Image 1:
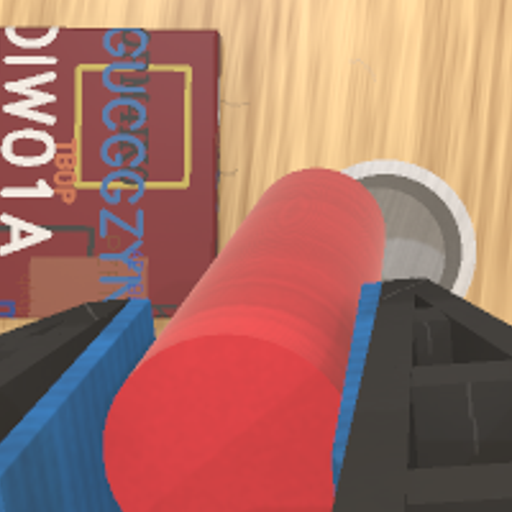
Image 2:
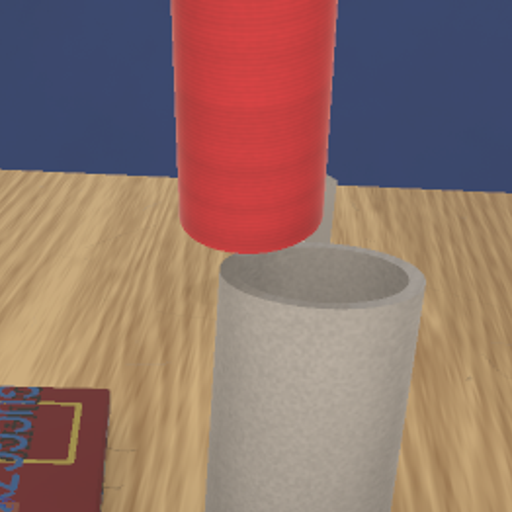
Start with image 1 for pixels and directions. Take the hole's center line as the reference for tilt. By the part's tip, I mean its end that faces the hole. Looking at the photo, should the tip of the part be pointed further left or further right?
It should be pointed further left.
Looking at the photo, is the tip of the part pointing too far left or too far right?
It's pointing too far right.
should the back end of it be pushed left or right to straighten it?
right
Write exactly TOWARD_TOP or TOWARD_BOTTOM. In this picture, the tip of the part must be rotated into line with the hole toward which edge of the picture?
TOWARD_BOTTOM
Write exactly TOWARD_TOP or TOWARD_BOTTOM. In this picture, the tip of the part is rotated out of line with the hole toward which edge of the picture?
TOWARD_TOP
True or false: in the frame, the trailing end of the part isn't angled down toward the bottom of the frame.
False
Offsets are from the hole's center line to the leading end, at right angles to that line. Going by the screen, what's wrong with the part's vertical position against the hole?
It's high
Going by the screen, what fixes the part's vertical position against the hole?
Bring it lower
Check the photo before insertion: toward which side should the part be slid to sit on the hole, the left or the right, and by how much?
The right, 9.5 mm
